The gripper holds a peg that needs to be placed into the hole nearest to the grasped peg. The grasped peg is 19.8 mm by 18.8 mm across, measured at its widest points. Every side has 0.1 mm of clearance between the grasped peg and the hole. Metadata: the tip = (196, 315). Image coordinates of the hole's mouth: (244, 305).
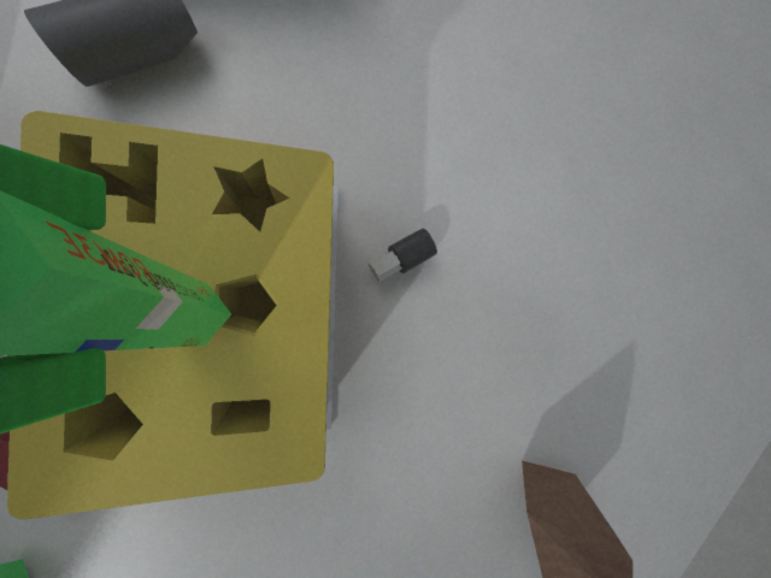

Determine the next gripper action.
Tilt the peg's rear end 10° down in the image, pivoting on its tip. Shift the peg 1.35 cm towards the camera. Then guide it straight in.
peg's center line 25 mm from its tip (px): (149, 306)
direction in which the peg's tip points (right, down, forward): [-0.19, 0.17, 0.97]
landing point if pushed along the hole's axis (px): (202, 313)
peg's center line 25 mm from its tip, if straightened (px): (156, 324)
